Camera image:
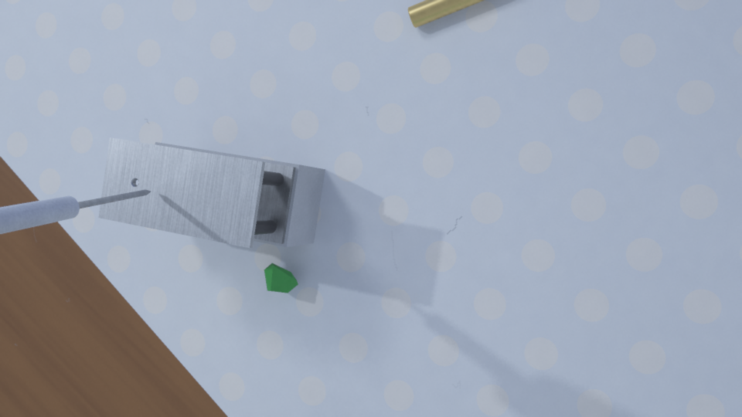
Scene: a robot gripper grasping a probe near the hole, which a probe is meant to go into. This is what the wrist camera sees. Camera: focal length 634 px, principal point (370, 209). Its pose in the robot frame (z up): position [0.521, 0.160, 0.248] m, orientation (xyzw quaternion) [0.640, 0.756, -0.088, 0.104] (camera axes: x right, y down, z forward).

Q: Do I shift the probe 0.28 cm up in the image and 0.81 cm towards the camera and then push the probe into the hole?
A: No. That move goes the wrong way. Tilt the probe's back end 8° up in the image, pivoting on its tip. Shift the probe 0.28 cm up in the image and 0.81 cm away from the camera. Then slide it straight in.
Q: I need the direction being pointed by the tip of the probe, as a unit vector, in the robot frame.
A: [-0.14, -0.03, -0.99]
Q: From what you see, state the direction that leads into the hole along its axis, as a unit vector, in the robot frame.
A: [0.00, 0.00, -1.00]
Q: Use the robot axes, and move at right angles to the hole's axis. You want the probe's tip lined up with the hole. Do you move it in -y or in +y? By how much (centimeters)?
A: 0.83 cm -y
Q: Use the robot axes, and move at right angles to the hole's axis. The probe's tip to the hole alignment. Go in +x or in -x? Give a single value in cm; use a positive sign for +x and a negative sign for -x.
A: -0.19
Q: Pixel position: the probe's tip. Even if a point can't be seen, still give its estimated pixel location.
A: (150, 191)
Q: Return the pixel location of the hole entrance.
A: (135, 182)
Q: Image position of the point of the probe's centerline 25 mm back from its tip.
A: (102, 200)
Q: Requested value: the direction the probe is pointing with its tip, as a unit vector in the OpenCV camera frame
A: [0.26, -0.14, 0.96]
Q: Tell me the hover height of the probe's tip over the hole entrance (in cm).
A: 0.21
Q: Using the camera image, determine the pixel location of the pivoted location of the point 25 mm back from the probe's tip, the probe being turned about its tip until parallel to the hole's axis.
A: (101, 189)
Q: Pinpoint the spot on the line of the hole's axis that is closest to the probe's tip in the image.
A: (131, 182)
